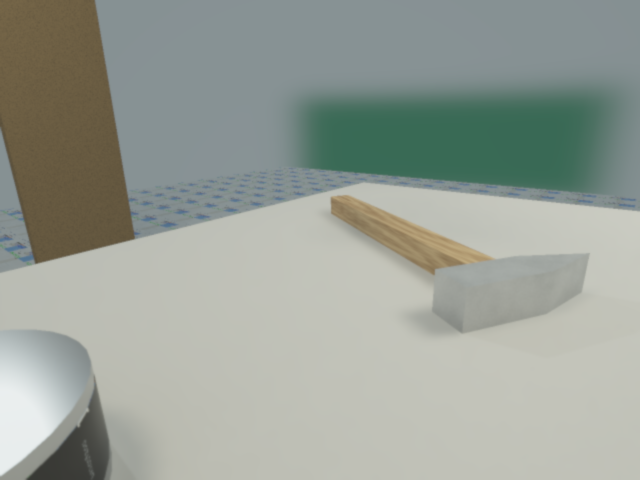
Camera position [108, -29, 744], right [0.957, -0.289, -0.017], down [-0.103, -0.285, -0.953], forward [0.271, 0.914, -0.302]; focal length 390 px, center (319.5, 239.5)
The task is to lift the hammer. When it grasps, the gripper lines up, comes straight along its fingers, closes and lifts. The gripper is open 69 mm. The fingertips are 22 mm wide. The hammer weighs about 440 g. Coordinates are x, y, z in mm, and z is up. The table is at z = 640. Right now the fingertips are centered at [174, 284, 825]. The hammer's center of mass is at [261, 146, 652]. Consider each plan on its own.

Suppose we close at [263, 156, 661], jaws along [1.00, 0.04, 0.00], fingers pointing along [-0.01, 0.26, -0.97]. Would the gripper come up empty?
Yes

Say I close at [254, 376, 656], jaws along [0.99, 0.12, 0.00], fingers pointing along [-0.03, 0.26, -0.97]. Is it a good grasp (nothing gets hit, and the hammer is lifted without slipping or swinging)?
No.
